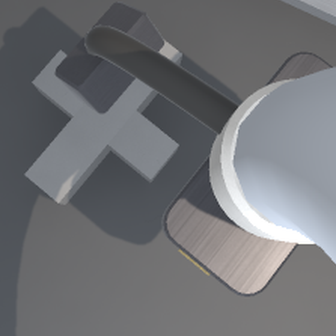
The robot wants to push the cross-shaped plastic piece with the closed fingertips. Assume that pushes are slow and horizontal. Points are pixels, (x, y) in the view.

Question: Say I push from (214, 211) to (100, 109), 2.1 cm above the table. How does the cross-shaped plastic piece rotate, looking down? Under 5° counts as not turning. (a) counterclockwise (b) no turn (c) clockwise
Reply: b
